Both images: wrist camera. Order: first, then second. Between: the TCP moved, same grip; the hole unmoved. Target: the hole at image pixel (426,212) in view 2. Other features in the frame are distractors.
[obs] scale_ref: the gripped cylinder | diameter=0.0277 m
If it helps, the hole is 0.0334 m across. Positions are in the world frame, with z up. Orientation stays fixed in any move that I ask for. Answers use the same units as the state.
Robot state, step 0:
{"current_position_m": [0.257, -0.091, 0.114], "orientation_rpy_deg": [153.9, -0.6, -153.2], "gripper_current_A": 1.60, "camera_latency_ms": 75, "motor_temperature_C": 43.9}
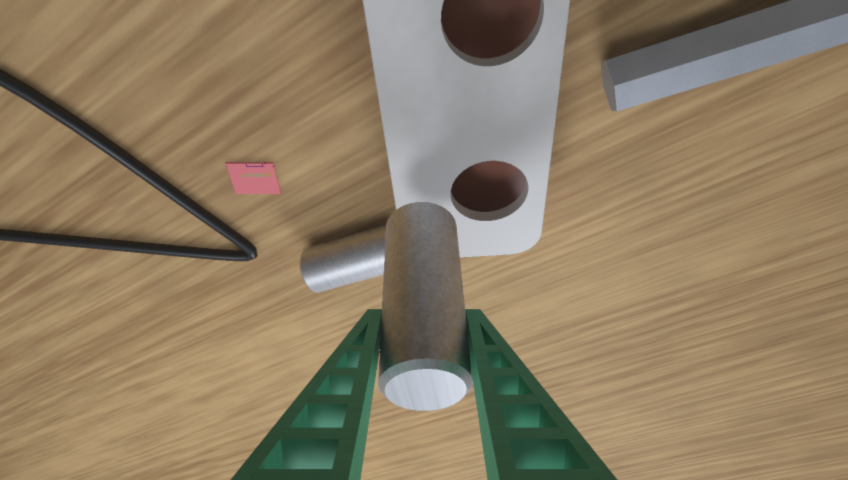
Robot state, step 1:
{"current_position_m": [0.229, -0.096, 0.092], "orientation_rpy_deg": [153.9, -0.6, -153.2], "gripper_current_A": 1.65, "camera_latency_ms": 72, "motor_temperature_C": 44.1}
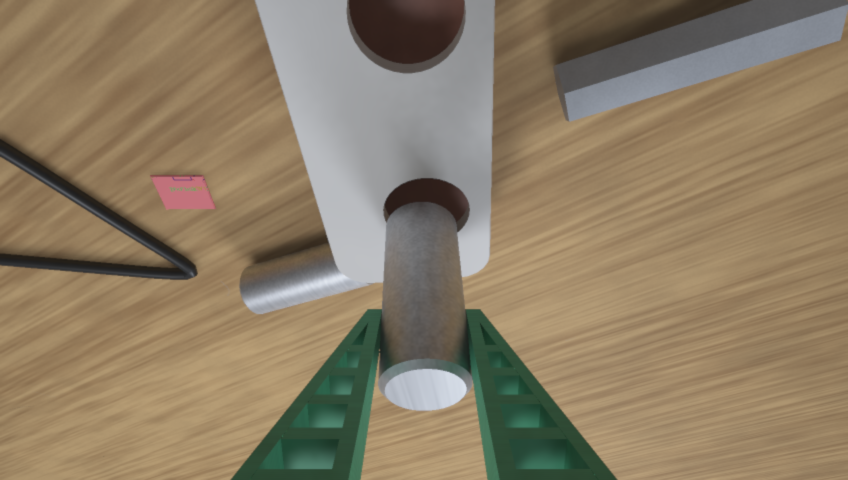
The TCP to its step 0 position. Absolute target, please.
[0.257, -0.091, 0.114]
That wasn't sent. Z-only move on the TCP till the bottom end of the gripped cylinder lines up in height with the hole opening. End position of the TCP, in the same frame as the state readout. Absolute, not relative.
[0.229, -0.096, 0.092]
